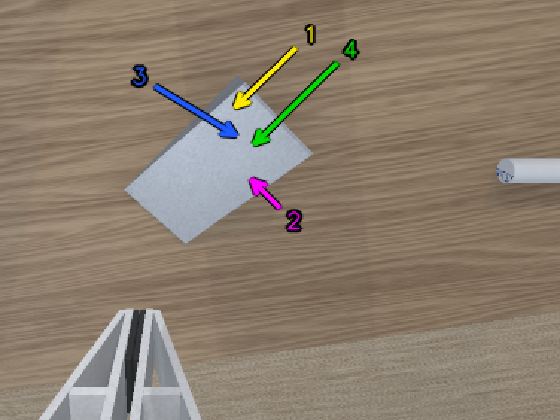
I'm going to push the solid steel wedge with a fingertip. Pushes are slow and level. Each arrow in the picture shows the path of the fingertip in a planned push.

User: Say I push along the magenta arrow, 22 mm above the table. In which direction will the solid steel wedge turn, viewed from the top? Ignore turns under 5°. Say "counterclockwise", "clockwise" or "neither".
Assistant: neither
